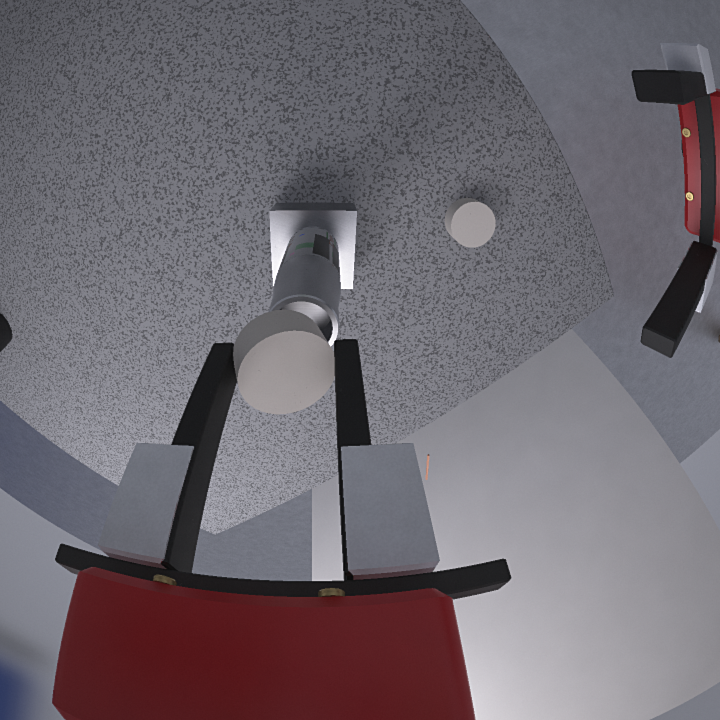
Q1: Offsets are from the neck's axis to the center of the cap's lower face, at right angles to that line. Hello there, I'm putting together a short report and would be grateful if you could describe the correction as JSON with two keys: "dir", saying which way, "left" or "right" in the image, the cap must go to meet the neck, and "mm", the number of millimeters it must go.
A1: {"dir": "right", "mm": 8.1}
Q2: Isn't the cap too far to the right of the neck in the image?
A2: No
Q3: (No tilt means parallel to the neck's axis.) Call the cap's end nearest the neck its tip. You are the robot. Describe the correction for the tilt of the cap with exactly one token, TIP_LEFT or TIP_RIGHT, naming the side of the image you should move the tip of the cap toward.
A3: TIP_RIGHT
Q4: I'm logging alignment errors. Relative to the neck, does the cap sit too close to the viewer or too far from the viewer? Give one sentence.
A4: It sits too far from the viewer.
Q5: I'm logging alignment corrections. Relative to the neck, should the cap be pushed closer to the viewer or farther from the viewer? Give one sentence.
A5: It should be pushed closer to the viewer.
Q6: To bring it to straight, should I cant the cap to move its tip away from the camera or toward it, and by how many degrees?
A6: Tip toward the camera, 5°
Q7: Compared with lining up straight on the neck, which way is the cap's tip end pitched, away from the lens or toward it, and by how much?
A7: Away from the lens, 5°
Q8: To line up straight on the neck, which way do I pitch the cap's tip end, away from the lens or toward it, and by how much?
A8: Toward the lens, 5°
